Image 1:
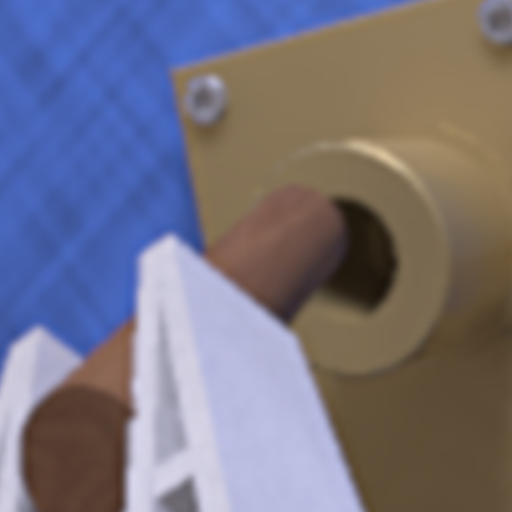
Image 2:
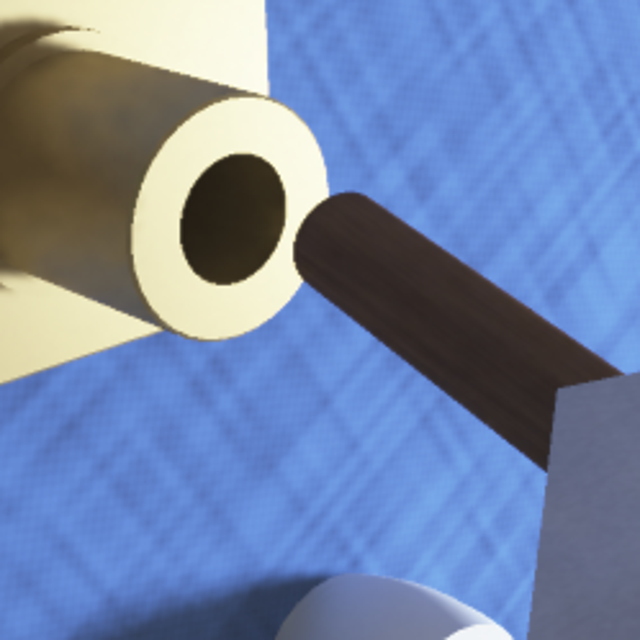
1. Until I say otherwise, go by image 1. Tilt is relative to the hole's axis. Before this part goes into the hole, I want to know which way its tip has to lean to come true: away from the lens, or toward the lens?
Toward the lens

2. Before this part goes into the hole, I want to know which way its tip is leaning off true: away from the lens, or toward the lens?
Away from the lens

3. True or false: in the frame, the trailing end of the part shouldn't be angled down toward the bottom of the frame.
True

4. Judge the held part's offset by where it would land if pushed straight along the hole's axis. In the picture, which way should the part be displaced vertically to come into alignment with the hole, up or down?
Down

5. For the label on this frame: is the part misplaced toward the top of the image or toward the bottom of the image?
Top

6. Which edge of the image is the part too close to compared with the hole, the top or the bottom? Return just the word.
top
